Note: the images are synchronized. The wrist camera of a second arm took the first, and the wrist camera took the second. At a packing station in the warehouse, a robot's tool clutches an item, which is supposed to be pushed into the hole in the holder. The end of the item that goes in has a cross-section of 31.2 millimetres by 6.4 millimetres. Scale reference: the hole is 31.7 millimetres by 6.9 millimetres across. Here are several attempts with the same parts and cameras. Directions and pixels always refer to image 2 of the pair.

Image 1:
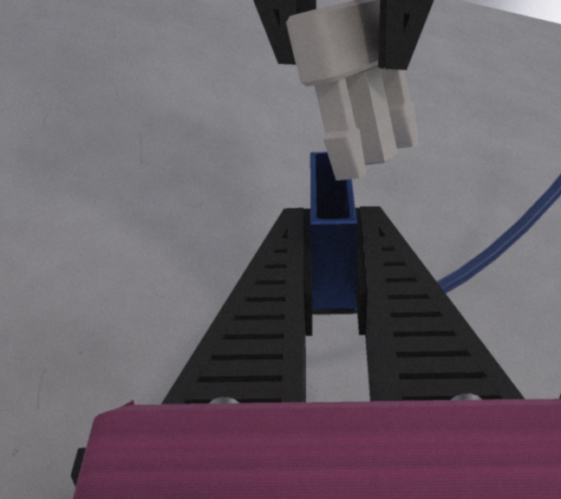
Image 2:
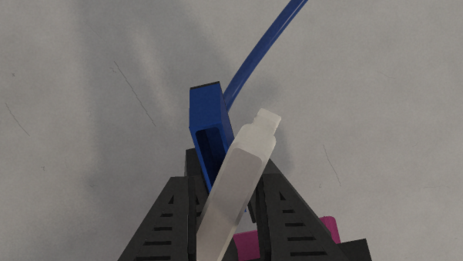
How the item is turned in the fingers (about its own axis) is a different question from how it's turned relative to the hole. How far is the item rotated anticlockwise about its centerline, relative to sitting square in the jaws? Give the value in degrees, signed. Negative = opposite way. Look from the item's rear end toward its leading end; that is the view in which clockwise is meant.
-22

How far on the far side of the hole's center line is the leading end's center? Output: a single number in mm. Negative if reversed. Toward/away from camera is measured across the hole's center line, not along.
-7

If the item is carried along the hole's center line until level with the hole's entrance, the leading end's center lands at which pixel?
[251, 149]

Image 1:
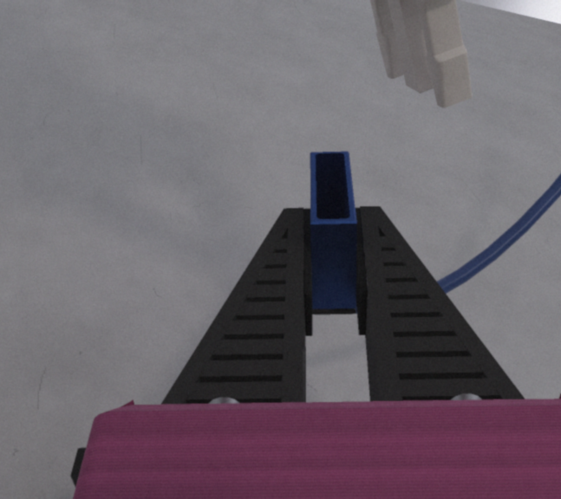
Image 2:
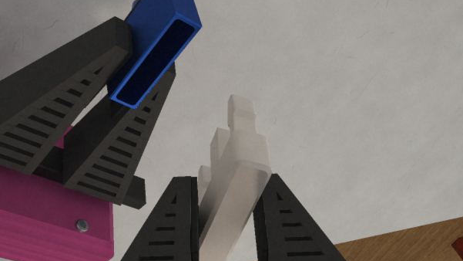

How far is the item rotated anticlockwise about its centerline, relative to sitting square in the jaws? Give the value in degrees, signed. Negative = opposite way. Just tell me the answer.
-21

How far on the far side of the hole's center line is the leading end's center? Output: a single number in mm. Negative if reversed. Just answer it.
14

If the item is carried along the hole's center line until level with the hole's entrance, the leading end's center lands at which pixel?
[209, 88]

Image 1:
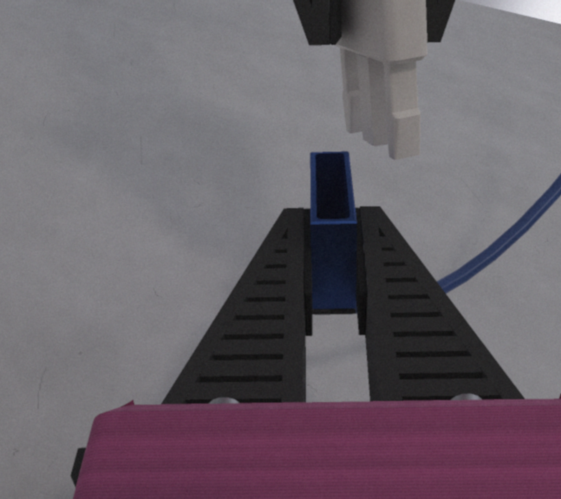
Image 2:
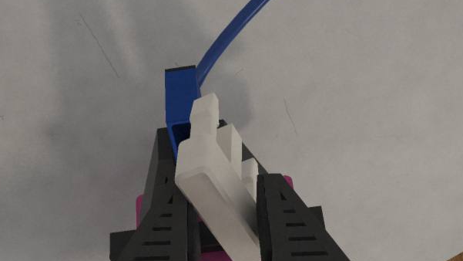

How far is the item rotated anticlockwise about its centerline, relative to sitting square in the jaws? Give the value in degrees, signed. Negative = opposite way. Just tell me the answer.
26

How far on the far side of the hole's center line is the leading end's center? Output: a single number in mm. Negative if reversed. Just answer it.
-14

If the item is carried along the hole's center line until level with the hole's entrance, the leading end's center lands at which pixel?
[225, 124]

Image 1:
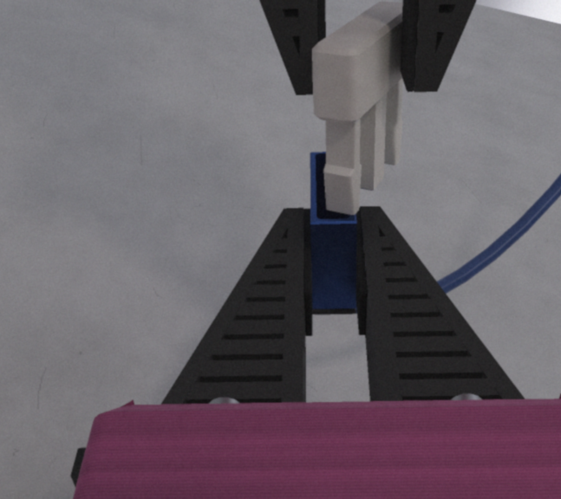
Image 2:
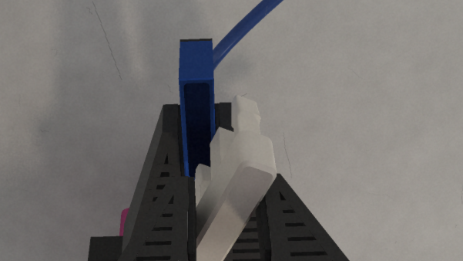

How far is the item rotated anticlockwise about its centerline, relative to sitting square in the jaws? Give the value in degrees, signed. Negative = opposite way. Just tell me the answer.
-25

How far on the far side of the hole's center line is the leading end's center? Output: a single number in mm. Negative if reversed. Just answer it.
2

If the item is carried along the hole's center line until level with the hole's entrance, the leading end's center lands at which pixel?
[224, 136]

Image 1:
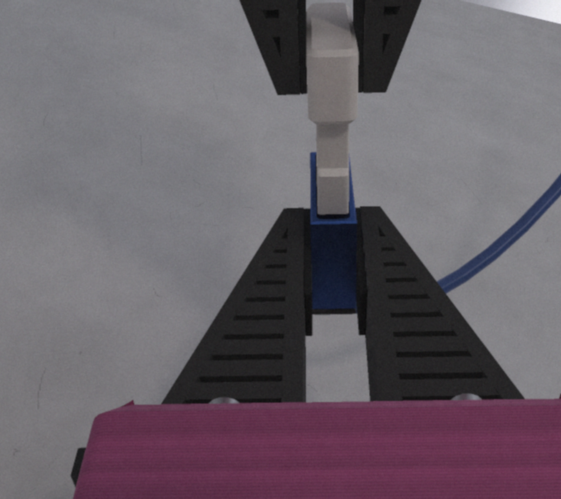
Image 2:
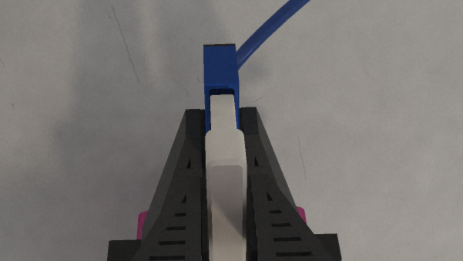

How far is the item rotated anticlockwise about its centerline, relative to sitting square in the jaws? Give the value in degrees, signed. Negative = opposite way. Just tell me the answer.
0

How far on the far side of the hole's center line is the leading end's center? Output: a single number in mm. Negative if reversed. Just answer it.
0

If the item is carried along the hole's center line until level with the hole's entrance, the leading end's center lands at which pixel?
[222, 137]
